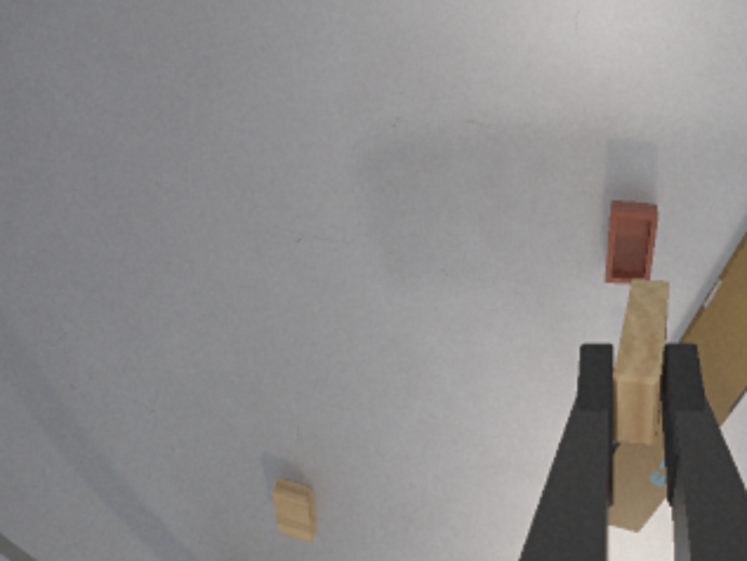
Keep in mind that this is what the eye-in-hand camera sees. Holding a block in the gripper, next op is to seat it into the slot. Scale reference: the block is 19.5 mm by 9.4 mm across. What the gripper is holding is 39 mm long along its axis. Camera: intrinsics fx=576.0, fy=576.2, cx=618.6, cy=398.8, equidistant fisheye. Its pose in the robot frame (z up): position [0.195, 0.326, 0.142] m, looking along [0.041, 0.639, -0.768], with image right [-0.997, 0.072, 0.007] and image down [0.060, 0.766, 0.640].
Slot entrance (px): (630, 249)
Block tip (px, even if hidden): (649, 310)
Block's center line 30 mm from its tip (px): (639, 387)
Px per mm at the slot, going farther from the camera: 3.0
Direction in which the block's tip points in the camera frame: [0.12, -0.68, 0.72]
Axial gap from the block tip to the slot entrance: 30.6 mm
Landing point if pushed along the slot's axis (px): (644, 258)
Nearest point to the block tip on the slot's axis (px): (633, 300)
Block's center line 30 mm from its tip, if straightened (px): (656, 381)

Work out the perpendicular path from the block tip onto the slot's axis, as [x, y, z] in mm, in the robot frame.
[4.0, -3.3, 0.0]

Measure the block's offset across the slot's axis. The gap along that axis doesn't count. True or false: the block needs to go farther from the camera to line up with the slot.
False

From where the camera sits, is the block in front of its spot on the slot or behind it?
behind

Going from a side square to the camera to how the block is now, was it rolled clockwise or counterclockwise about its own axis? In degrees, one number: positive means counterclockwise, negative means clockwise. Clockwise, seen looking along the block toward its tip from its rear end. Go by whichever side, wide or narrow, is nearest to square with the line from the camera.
5

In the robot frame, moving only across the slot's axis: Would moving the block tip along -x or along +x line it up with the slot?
+x

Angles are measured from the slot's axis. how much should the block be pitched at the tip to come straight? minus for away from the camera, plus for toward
-3°

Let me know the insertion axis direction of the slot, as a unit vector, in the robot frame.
[0.00, 0.00, -1.00]

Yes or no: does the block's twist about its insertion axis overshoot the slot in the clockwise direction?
No

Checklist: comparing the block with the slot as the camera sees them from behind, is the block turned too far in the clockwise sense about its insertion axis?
No

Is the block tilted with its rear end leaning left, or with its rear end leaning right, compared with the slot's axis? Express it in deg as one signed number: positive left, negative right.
8

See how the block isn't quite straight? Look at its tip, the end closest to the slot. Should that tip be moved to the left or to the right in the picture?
Left

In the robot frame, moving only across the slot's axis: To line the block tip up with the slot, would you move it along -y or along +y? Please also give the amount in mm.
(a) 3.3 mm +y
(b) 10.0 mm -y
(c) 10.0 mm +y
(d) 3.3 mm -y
d
